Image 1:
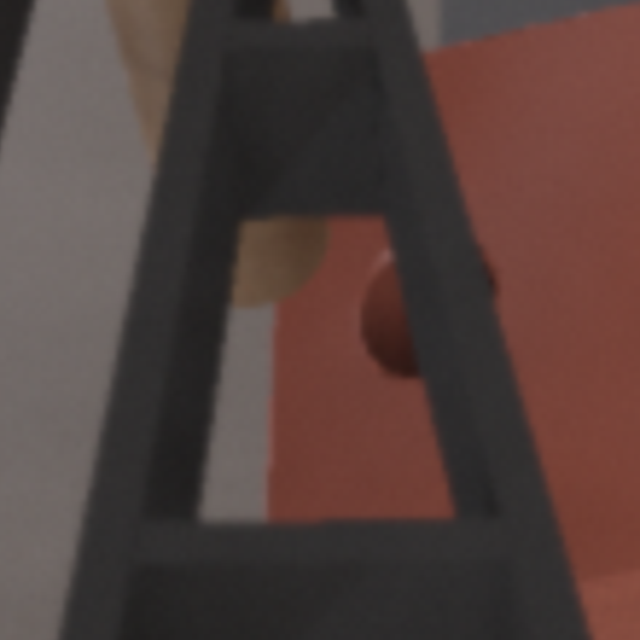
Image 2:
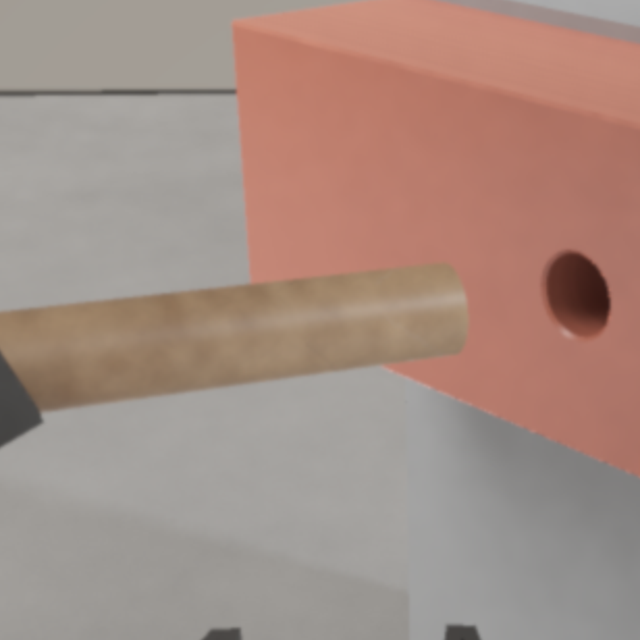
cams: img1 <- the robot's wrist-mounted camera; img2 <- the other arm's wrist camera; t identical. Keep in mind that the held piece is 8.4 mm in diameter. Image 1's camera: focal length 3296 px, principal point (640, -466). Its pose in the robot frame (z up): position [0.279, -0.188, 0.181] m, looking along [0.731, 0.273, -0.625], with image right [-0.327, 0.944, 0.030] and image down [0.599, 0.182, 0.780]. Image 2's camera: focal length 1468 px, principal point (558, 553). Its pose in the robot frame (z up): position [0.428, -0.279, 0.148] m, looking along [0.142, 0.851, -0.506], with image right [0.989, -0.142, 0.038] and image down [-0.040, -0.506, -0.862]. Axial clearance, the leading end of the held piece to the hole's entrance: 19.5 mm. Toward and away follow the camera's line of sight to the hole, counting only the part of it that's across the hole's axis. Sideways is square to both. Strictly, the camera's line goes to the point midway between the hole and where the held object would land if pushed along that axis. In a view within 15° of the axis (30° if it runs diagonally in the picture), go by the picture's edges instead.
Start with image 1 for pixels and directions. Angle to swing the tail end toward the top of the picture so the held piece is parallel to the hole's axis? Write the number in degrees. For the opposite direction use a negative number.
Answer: -14
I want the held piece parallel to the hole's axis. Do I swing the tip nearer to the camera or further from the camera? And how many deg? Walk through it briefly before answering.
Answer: Tip at (252, 234)
10 mm back along its center line: (232, 149)
If it were straight, that would be at (165, 153)
The difference has a component of 37.9 px nearer to the camera
At about 15.05 px/mm, that's 37.9 / 15.05 = 2.5 mm
Its tail end leans asin(2.5 / 10) = 14° that way, so its tip points further from the camera
Answer: Nearer, 14 deg
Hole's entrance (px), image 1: (424, 304)
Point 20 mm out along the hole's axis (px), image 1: (274, 156)
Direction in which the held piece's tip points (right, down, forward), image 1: [0.01, 0.61, 0.80]
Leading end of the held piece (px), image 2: (448, 309)
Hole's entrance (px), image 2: (575, 296)
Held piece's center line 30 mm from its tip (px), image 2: (115, 350)
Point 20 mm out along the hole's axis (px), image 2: (434, 348)
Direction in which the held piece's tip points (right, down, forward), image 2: [0.88, -0.19, 0.43]
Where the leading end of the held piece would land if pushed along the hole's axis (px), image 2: (587, 260)
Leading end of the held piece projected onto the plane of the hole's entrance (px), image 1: (401, 374)
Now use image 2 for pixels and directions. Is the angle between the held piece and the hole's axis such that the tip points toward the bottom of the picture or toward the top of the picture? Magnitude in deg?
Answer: Down, 11 deg
